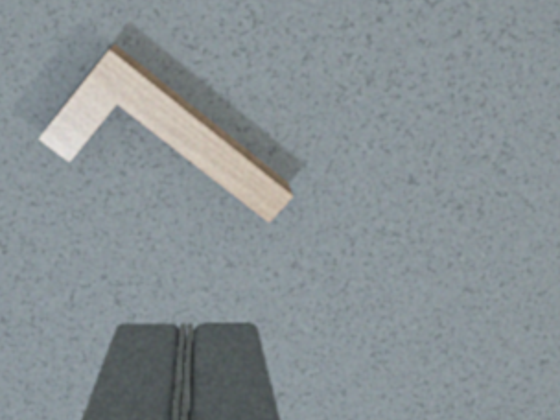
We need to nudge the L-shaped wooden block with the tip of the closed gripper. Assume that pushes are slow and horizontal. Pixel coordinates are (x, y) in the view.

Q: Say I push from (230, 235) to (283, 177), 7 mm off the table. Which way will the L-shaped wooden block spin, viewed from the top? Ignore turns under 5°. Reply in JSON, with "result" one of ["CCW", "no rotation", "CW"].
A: {"result": "CCW"}
